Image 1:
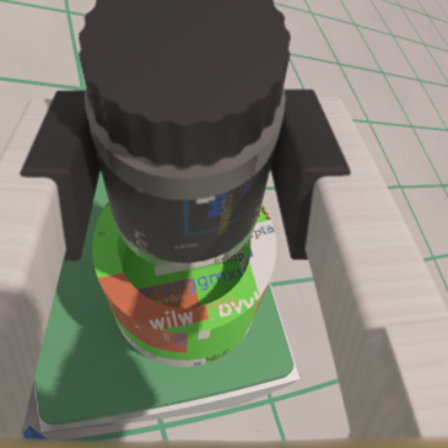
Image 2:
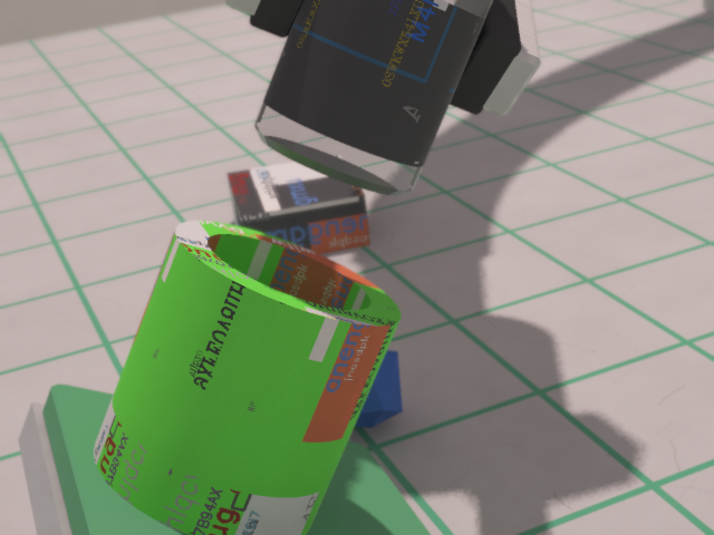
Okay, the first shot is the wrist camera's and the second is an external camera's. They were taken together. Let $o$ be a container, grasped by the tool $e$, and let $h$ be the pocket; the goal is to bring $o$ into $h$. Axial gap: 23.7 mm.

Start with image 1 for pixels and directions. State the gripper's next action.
It's lined up and straight, so push it straight in.
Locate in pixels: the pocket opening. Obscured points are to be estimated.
[184, 244]
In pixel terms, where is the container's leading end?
[185, 204]
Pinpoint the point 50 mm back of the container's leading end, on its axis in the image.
[184, 73]
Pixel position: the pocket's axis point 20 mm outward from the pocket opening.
[184, 213]
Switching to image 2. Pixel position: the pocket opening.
[290, 270]
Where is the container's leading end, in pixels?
[330, 165]
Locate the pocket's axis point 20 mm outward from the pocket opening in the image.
[325, 182]
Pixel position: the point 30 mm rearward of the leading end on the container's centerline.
[387, 24]
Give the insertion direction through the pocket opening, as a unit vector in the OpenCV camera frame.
[-0.37, 0.90, 0.22]
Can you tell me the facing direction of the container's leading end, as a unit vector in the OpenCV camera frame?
[-0.38, 0.90, 0.22]
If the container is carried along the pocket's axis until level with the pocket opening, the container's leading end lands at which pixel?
[288, 270]
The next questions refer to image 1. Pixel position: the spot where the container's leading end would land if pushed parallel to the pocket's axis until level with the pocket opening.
[185, 242]
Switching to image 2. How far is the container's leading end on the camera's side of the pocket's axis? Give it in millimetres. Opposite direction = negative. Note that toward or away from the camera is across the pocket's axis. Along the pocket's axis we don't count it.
0.6
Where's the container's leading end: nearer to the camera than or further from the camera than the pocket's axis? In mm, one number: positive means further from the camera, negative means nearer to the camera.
-0.6
